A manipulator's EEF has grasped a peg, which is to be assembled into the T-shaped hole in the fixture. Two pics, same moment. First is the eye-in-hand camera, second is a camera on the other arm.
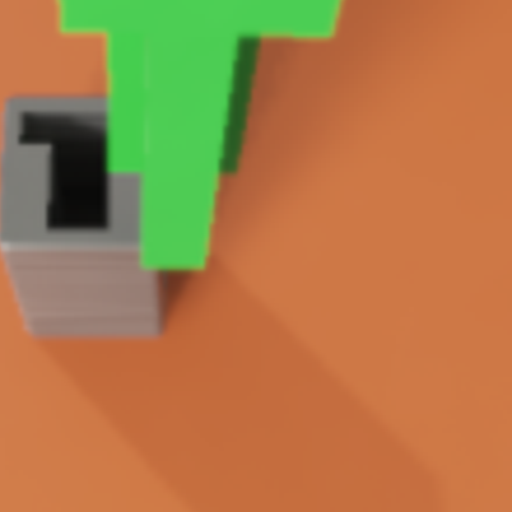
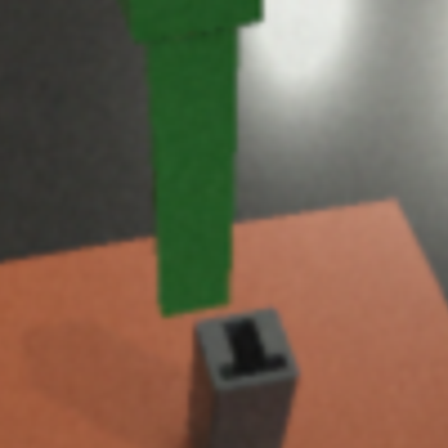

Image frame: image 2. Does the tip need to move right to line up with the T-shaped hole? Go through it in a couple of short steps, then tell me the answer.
Tip at (187, 285), T-shaped hole at (246, 347)
Gap along the axis ≈ 12.2 mm
Pushed straight in, it lands at (185, 325)
Its miss has a component of 63.0 px left
Scale that way ≈ 5.2 px/mm
Offset = 63.0 / 5.2 = 12.1 mm
=> Yes
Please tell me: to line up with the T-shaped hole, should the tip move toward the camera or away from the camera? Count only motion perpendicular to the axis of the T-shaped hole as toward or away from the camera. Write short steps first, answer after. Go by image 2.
Image 2: tip at (187, 285), T-shaped hole at (246, 347)
Image 1: tip at (173, 203), T-shaped hole at (79, 169)
Let g be the gap along the axis, d the offset away from image 2's camera, and s the offset to the right in image 2
s ≈ -12.1 mm
In image 2 it looks 9.7 mm out along the axis: 0.59 g + 0.81 d + 0.04 s = 9.7
In image 1 it looks -5.0 mm out along the axis: 0.32 g - 0.81 d + 0.49 s = -5.0
Solving: g = 12.2 mm, d = 3.7 mm
=> Toward
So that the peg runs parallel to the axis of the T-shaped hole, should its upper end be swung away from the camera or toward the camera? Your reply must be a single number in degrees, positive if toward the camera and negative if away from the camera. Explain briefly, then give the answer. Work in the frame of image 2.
Tip at (187, 285)
50 mm back along its center line: (184, 75)
If it were straight, that would be at (197, 73)
The difference has a component of 3.1 px toward the camera
At about 4.25 px/mm, that's 3.1 / 4.25 = 0.7 mm
Its upper end leans asin(0.7 / 50) = 1° that way, so its tip points away from the camera
=> -1
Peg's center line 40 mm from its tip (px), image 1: (186, 50)
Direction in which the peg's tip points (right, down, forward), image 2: [0.12, 0.57, 0.81]
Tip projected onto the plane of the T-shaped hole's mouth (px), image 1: (175, 239)
